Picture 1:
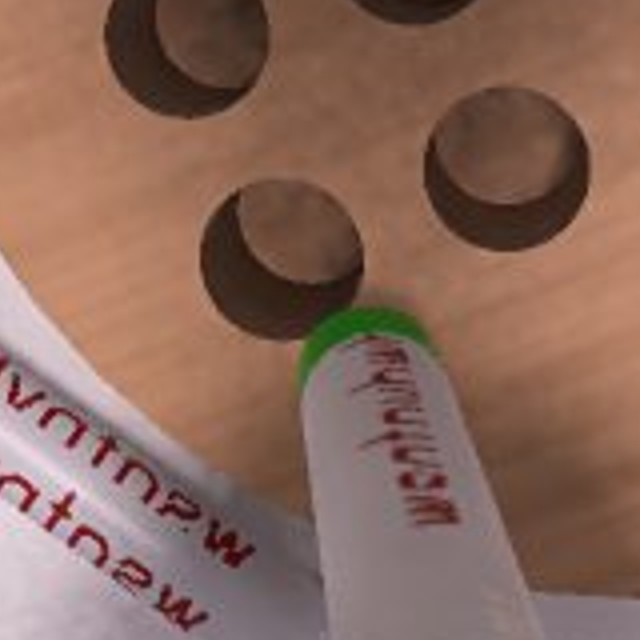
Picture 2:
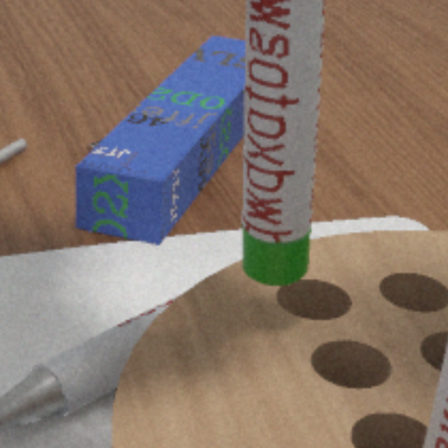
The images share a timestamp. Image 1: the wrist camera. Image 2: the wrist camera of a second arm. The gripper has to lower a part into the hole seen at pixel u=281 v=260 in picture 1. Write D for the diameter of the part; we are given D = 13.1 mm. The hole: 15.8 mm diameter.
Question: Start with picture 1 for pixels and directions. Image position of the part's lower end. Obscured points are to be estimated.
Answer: (369, 372)

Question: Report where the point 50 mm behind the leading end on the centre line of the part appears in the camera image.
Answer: (416, 562)

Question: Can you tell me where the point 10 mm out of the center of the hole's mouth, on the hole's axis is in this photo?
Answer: (270, 278)

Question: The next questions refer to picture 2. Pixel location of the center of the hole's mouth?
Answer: (314, 299)

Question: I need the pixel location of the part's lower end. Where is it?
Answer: (275, 268)

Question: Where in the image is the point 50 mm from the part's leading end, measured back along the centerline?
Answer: (284, 38)

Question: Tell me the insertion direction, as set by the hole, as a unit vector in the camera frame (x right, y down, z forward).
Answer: [-0.07, 0.73, 0.67]

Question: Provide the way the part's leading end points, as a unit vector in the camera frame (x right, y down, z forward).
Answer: [-0.01, 0.65, 0.76]

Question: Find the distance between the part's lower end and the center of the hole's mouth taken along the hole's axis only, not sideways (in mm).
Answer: 11.4 mm

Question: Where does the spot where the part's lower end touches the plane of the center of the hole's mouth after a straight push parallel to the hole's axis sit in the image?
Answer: (269, 316)

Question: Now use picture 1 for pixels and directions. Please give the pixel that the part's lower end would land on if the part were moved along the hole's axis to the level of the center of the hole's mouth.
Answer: (376, 347)

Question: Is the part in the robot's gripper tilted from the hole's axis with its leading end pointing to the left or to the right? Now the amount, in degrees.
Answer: left, 7°

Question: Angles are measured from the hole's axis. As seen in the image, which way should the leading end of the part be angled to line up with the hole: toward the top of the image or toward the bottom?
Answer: bottom

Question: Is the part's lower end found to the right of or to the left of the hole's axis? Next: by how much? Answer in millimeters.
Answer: right, 9.0 mm

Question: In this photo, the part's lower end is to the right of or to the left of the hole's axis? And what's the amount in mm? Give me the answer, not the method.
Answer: right, 9.0 mm

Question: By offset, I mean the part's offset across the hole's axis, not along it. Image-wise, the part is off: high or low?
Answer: Low

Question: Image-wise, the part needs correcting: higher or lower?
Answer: Higher

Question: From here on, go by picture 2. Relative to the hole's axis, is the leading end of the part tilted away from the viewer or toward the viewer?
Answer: away

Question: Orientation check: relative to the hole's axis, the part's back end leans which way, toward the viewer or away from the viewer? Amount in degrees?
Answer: toward, 7°
